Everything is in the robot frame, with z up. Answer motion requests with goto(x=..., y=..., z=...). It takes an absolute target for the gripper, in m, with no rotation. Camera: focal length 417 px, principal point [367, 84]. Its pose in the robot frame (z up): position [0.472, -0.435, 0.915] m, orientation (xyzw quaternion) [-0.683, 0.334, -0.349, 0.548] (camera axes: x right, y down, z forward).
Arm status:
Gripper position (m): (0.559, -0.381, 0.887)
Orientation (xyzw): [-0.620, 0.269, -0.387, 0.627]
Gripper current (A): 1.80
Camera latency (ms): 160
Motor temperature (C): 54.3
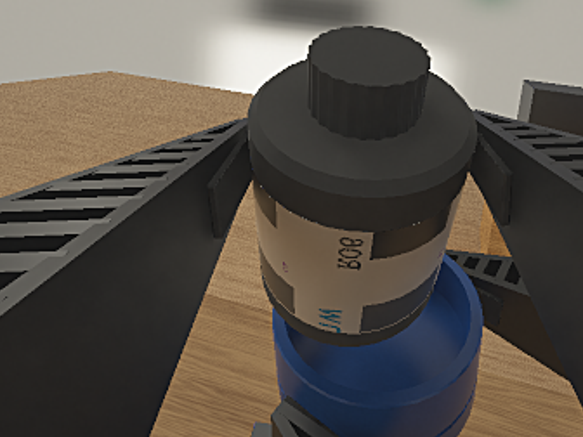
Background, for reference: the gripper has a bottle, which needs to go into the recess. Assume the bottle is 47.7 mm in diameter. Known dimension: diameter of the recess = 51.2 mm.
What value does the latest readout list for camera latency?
160 ms

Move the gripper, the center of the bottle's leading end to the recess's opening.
goto(x=0.562, y=-0.389, z=0.877)
